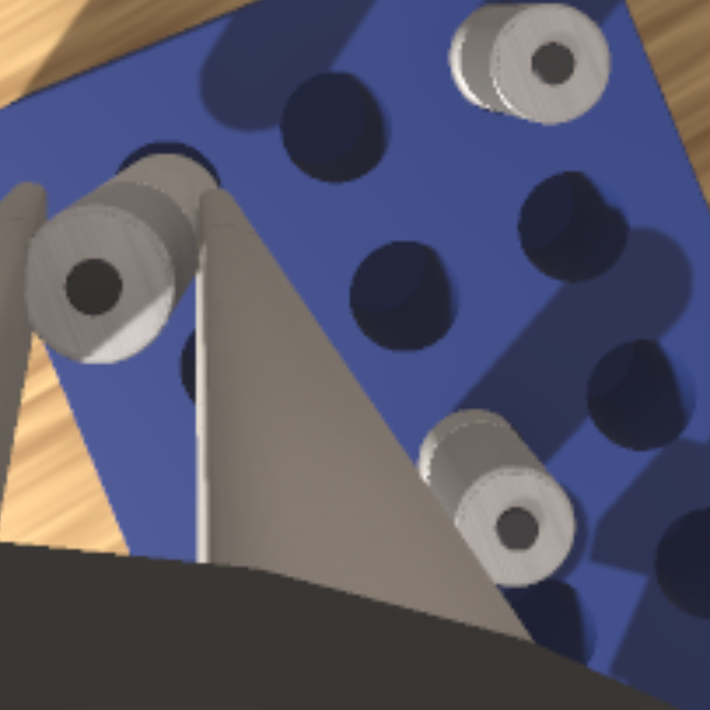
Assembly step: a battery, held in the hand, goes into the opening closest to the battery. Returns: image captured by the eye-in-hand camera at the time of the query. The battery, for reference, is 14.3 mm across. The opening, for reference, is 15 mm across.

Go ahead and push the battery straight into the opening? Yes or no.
No. Swing the battery's rear end 7 deg to the right, pivoting on its leading end. Then push it straight in.
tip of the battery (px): [166, 211]
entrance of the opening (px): [166, 196]
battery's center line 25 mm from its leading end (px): [136, 242]
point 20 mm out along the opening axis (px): [166, 217]
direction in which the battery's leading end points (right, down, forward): [0.10, 0.00, 0.99]

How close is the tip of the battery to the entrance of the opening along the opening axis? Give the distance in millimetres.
Can't tell exactly from nearly end-on: roughly 8 to 29 mm. A side view would help.
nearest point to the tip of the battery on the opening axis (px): [166, 211]
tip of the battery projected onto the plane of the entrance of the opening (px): [167, 196]
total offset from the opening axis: 0.1 mm
